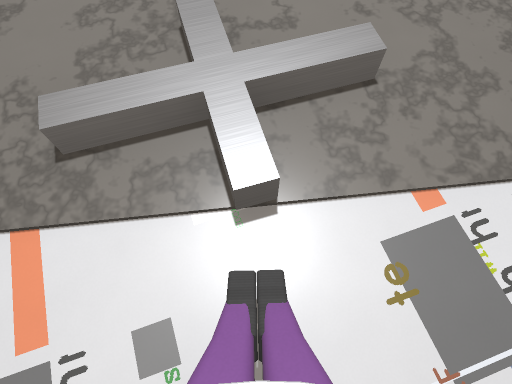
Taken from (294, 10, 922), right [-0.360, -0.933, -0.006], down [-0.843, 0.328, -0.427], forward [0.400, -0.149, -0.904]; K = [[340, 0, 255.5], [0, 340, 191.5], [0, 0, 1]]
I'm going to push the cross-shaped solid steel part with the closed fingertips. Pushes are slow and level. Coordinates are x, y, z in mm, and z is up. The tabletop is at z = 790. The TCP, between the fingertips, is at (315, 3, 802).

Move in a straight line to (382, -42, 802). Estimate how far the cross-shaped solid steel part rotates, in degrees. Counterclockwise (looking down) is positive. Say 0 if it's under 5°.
25
